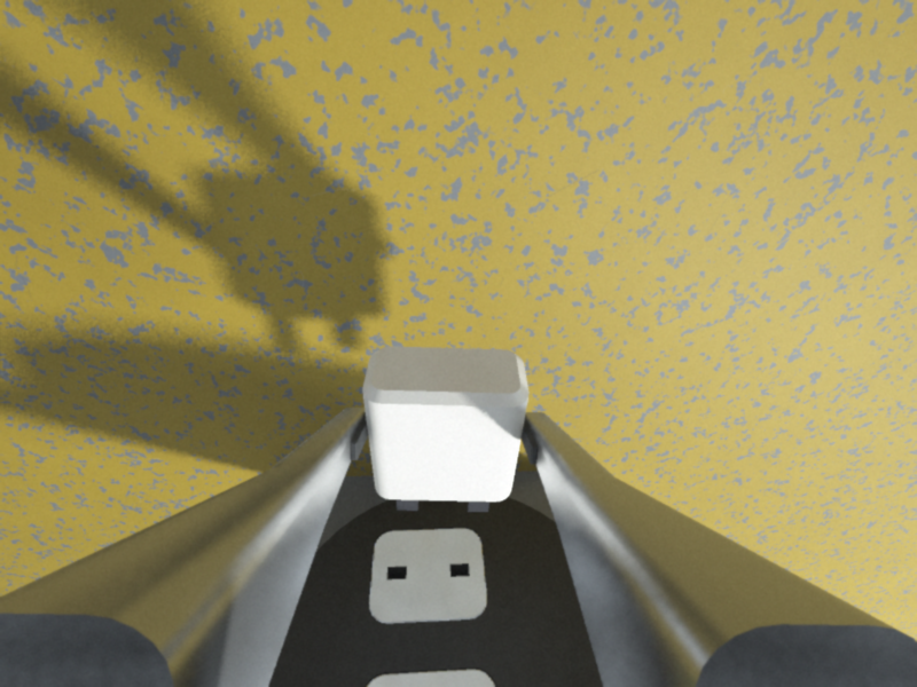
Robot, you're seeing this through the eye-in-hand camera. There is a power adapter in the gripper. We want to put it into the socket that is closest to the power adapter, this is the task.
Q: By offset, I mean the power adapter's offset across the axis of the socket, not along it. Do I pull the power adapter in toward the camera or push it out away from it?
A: Pull it in toward the camera, 5.3 mm.

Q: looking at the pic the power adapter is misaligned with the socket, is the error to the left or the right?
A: to the right

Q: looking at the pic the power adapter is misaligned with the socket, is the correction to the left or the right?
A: to the left

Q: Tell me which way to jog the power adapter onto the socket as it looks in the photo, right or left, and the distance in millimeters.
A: Left, 4.5 millimeters

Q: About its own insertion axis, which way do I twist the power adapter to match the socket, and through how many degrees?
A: Counterclockwise, through 3 degrees.
